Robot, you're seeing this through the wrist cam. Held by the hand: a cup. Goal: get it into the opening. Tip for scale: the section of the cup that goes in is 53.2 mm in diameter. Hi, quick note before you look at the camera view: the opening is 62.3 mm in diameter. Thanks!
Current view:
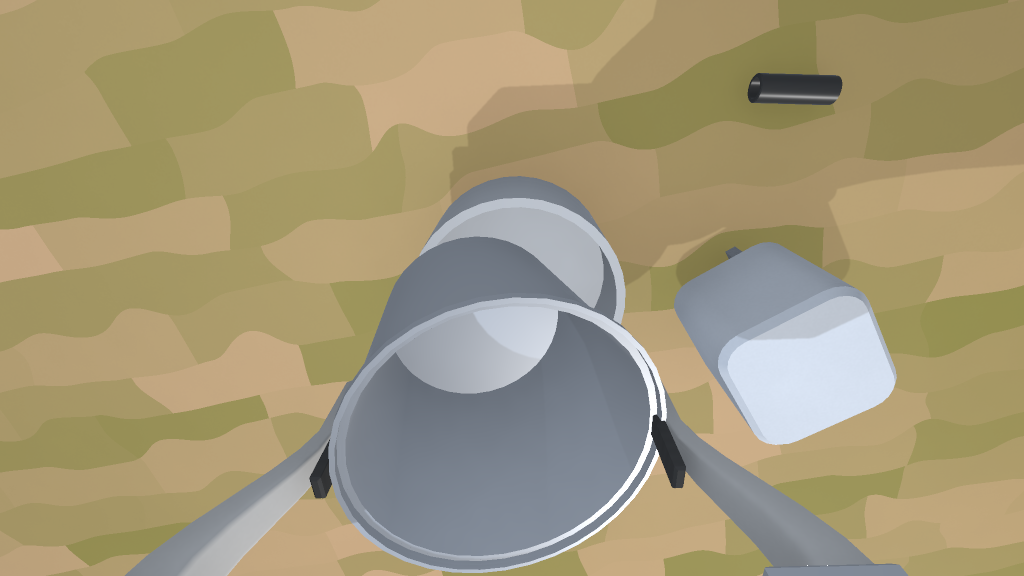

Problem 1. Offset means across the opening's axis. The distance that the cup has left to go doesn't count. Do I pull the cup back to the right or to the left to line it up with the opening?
right
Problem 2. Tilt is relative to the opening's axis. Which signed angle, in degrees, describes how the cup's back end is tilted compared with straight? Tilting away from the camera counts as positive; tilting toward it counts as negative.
-2°
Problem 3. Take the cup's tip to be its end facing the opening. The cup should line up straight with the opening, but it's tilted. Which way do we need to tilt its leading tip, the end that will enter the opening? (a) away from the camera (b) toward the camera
b
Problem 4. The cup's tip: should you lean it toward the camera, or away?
toward
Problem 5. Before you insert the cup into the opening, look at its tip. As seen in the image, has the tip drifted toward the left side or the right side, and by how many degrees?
The left side, 11 degrees
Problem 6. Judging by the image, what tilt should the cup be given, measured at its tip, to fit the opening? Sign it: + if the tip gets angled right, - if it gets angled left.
11°
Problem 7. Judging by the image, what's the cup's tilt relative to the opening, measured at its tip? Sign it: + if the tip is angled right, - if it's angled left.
-11°
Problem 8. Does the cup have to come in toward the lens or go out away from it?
in
